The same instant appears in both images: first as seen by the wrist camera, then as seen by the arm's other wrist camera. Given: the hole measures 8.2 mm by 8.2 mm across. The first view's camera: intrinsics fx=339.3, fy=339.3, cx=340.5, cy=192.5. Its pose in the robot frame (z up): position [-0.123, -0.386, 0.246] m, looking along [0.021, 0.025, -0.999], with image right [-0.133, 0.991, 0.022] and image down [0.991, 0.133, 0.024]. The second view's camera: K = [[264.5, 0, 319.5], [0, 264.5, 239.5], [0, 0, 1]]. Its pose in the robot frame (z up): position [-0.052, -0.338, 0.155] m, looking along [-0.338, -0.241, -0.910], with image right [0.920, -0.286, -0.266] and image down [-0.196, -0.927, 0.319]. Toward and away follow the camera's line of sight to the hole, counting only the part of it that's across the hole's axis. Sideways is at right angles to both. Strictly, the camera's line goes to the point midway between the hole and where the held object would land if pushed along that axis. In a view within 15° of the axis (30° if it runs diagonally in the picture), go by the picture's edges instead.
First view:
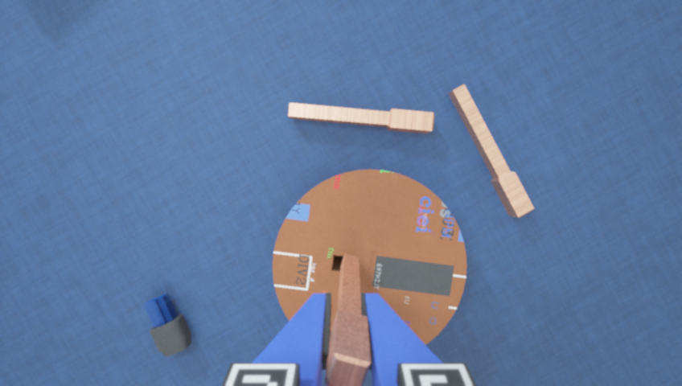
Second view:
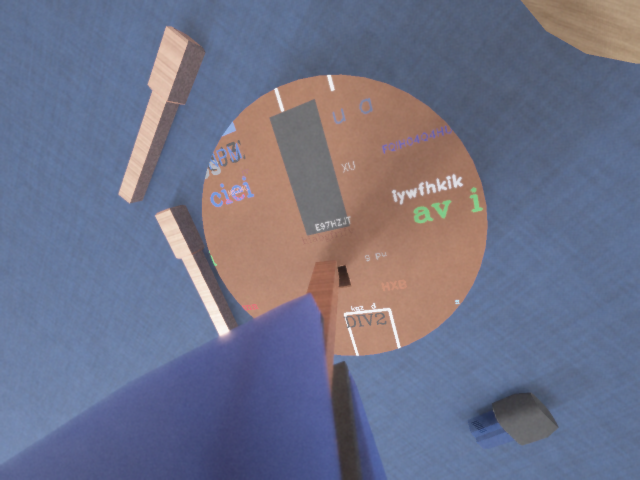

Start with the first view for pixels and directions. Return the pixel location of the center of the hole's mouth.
(340, 263)
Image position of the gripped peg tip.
(349, 261)
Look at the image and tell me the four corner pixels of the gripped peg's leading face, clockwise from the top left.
(344, 253), (358, 257), (354, 270), (340, 266)
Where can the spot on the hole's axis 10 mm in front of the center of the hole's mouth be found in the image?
(340, 268)
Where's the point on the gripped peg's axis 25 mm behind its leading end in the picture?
(349, 283)
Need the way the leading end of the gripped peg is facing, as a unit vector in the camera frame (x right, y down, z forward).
[0.03, -0.18, 0.98]
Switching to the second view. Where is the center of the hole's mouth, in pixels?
(337, 277)
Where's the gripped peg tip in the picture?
(327, 270)
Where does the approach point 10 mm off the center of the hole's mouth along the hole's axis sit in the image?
(331, 290)
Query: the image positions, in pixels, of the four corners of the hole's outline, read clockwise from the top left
(324, 269), (345, 265), (351, 285), (330, 288)
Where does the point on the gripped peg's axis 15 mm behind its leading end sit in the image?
(324, 290)
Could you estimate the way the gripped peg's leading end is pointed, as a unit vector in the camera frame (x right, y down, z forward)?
[0.10, -0.31, 0.94]
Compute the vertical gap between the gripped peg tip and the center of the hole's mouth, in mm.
2.3
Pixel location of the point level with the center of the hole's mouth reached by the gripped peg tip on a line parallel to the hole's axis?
(329, 267)
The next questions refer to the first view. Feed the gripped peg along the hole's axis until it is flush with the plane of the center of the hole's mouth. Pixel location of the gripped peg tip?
(349, 260)
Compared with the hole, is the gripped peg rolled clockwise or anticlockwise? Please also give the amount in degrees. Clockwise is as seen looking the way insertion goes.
7.9° clockwise
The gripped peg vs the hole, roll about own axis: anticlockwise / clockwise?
Clockwise
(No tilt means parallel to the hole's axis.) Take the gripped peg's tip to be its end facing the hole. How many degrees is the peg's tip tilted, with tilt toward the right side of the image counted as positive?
3.1°
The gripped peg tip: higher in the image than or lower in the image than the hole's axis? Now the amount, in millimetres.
1.6 mm higher
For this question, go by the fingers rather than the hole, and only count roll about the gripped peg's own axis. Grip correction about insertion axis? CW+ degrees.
-15.5°
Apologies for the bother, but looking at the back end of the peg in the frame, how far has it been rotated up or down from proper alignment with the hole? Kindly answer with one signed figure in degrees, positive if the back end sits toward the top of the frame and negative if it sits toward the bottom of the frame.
-9.2°
